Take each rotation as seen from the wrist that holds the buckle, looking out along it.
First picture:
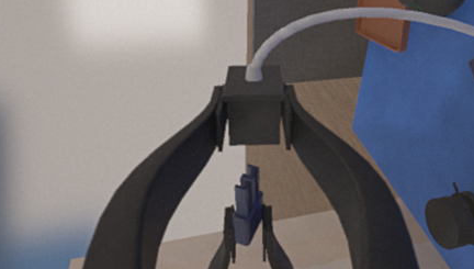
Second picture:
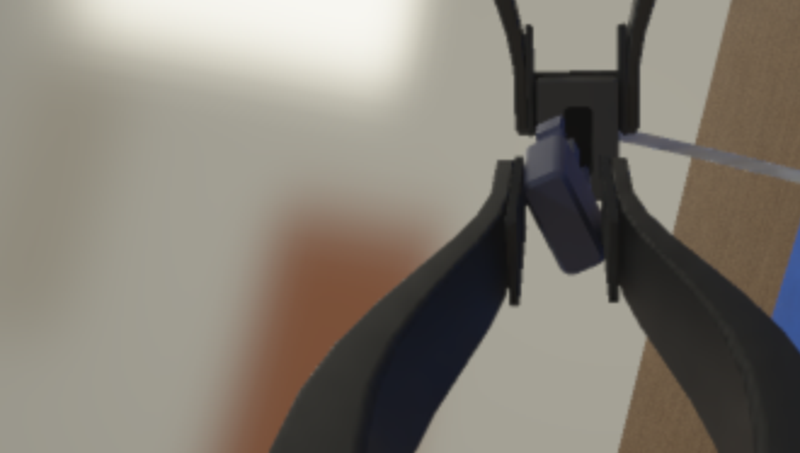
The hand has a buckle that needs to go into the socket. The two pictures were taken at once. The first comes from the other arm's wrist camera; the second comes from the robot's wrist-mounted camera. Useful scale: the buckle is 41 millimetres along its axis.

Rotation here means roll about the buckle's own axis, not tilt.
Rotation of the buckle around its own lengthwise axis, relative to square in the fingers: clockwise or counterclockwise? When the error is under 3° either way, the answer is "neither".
Counterclockwise
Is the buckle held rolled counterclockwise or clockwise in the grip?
Counterclockwise
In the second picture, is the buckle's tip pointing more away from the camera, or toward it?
Away
